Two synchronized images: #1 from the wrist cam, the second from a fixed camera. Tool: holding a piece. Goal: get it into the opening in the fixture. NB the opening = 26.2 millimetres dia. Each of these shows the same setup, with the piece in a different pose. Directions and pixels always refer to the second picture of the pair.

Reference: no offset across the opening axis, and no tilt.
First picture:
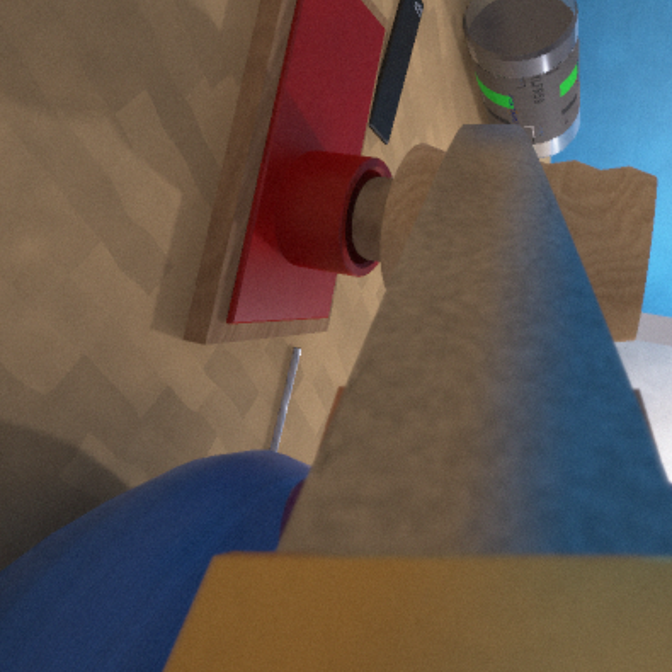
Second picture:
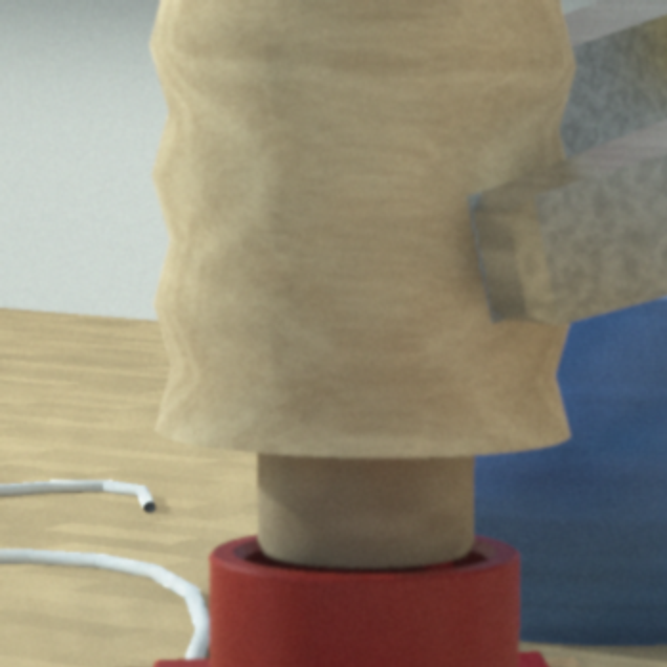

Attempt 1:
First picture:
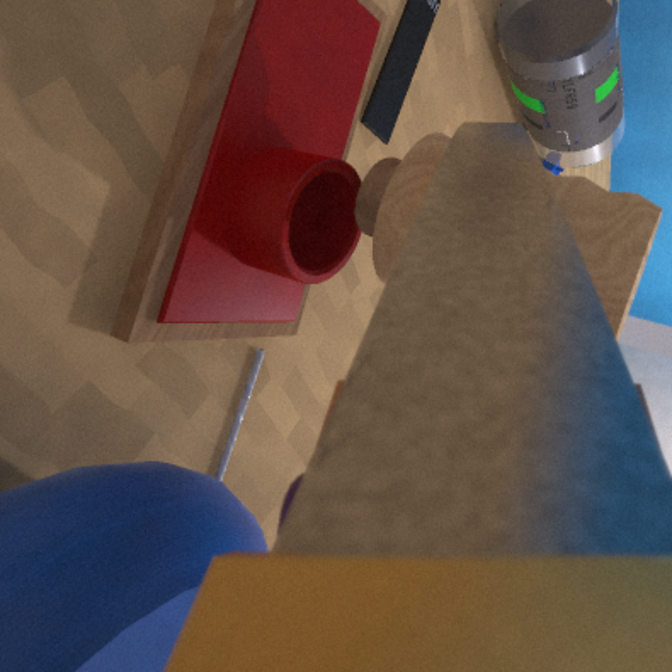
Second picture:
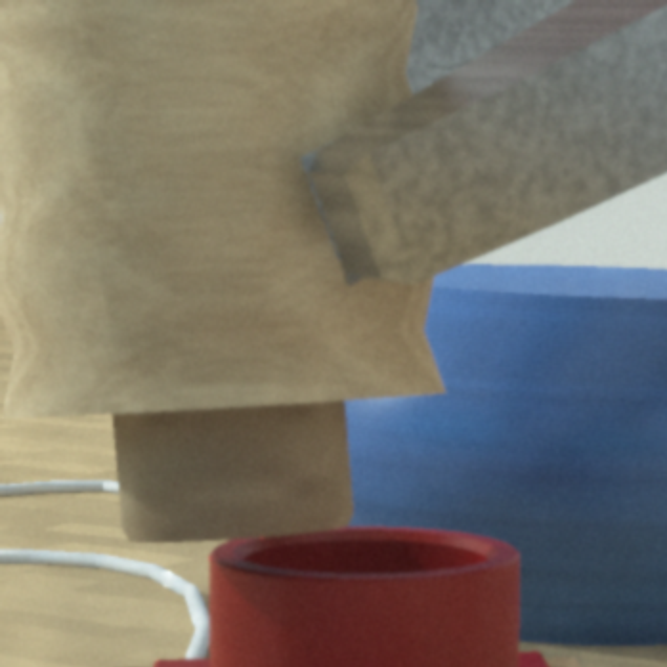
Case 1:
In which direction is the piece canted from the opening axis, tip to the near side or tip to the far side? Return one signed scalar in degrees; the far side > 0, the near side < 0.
-6

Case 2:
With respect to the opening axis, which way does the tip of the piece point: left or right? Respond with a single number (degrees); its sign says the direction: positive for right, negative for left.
+4

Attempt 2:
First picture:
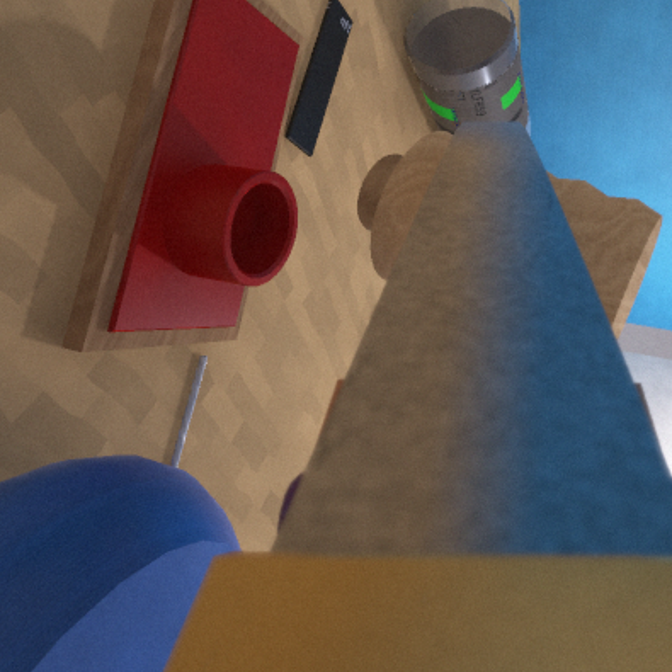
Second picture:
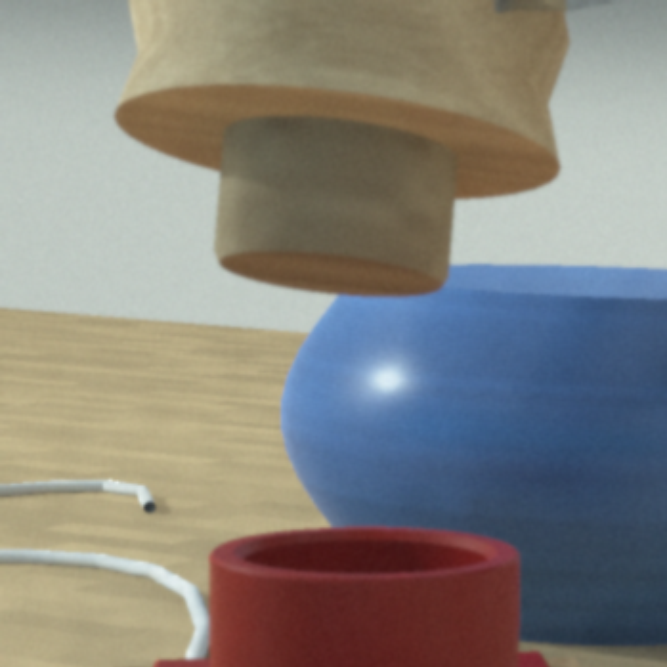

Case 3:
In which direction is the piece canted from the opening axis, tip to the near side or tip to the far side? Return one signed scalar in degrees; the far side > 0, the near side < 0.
-14

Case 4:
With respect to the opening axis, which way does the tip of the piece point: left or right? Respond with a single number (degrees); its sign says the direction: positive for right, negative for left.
-4

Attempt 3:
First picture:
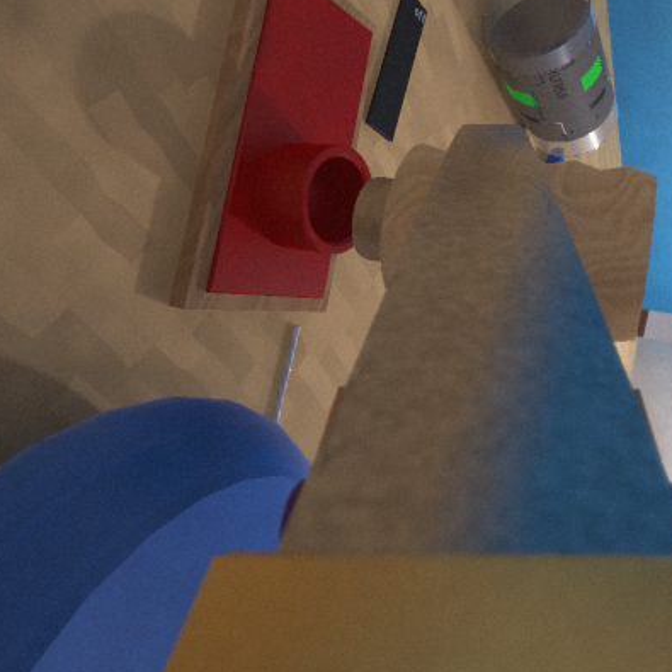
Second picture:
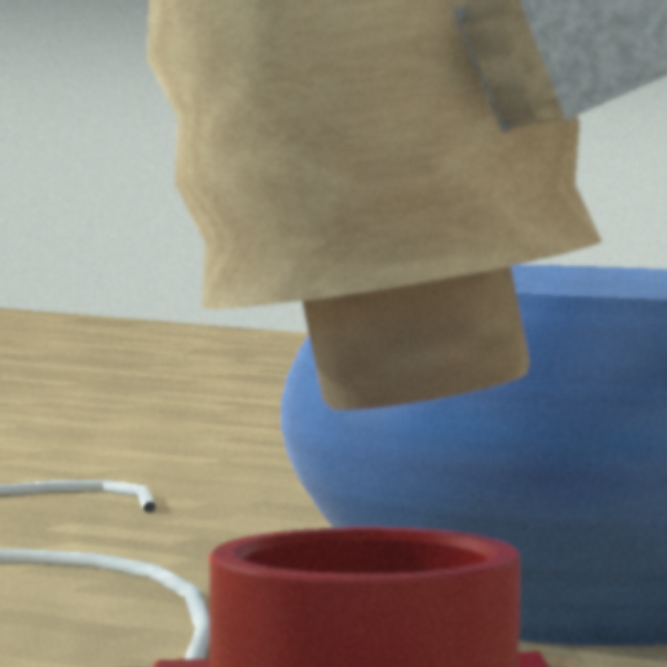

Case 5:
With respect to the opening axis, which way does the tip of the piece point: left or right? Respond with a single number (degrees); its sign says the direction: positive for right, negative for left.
+11
